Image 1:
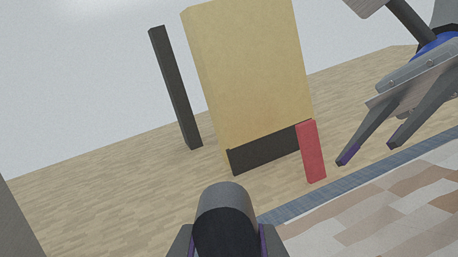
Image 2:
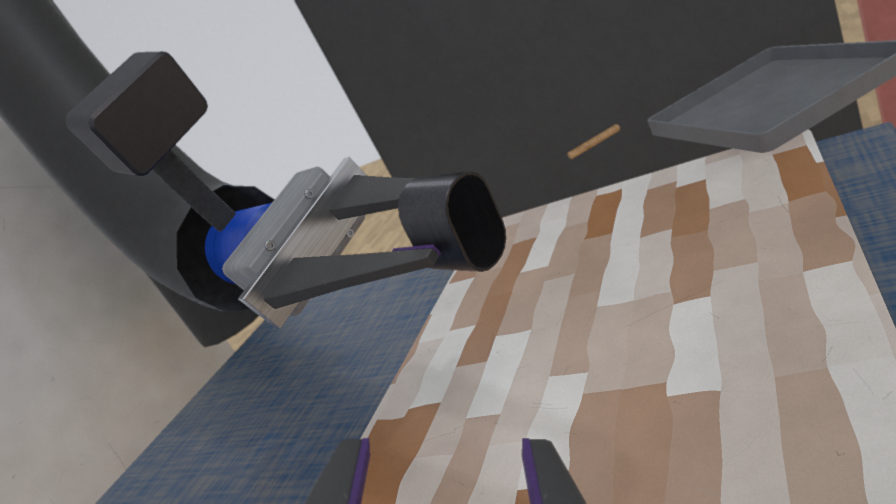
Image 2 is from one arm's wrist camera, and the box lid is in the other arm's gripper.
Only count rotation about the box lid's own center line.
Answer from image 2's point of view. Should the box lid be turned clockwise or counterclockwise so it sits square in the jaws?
counterclockwise
